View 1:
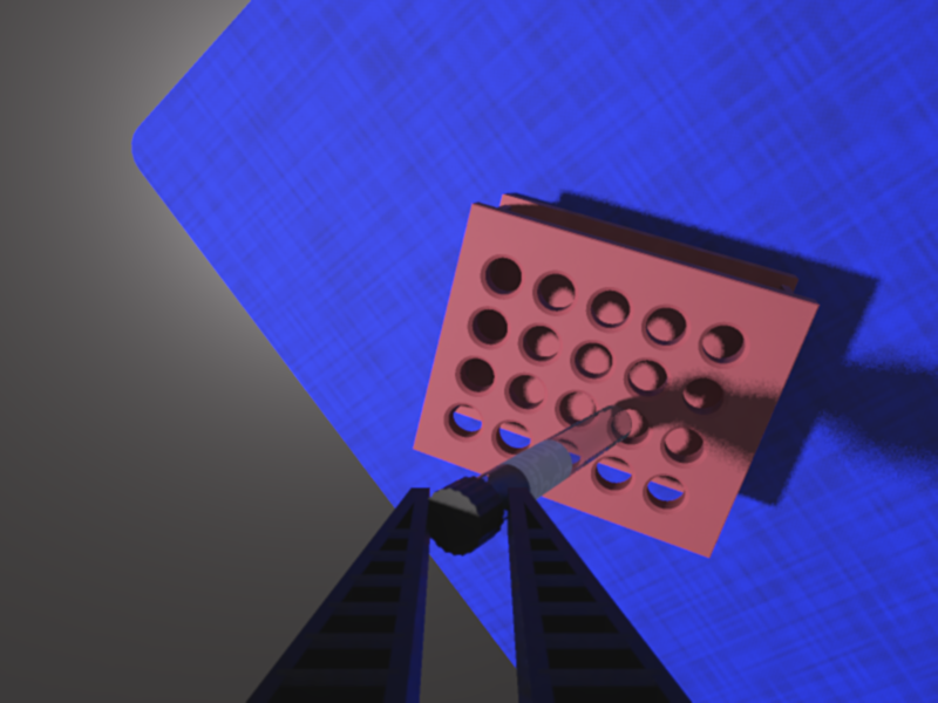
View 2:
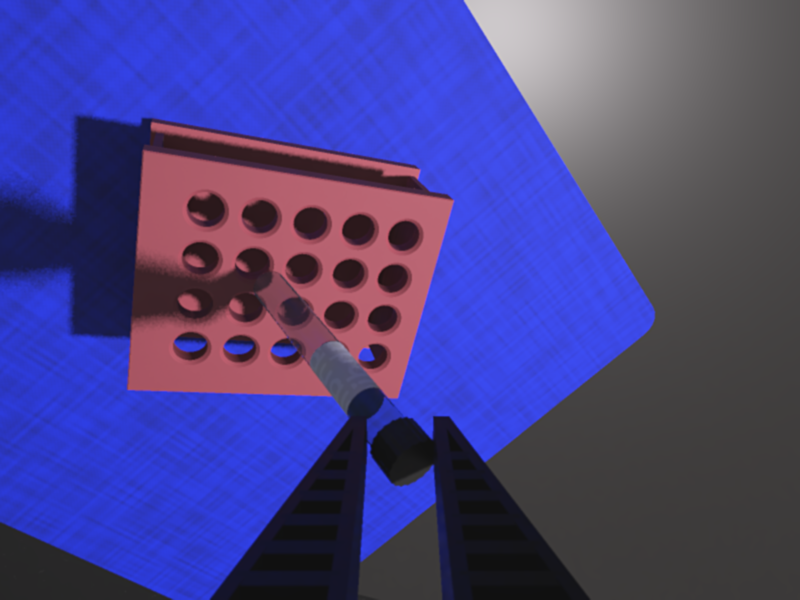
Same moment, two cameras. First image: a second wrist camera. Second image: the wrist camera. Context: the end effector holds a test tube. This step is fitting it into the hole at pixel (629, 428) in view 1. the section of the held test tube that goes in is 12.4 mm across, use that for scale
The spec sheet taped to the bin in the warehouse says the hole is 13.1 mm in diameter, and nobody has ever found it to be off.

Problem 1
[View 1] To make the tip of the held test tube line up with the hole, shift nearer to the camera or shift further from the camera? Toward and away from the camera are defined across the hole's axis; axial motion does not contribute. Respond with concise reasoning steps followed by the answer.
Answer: View 1: tip at [615, 422], hole at [629, 428]
View 2: tip at [268, 284], hole at [252, 265]
Let g be the gap along the axis, d the offset away from view 1's camera, and s the offset to the right in view 1
s ≈ -5.2 mm
In view 1 it looks -1.1 mm out along the axis: 0.38 g + 0.92 d + 0.02 s = -1.1
In view 2 it looks 8.1 mm out along the axis: 0.41 g - 0.89 d - 0.17 s = 8.1
Solving: g = 8.0 mm, d = -4.4 mm
Answer: Further
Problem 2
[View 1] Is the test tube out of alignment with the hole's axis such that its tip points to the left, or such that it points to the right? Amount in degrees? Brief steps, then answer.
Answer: Tip at [615, 422]
50 mm back along its center line: [549, 462]
If it were straight, that would be at [598, 489]
The difference has a component of 53.7 px to the left
At about 3.7 px/mm, that's 53.7 / 3.7 = 14.5 mm
Its rear end leans asin(14.5 / 50) = 17° that way, so its tip points to the right
Answer: Right, 17°
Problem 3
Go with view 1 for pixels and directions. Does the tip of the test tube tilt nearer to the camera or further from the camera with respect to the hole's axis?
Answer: Further
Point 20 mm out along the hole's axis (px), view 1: [625, 452]
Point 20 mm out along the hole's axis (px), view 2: [257, 288]
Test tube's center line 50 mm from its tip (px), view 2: [329, 359]
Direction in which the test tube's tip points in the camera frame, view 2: [-0.53, -0.49, 0.69]
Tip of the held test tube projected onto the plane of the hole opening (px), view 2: [266, 275]
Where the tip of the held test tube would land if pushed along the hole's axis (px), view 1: [617, 414]
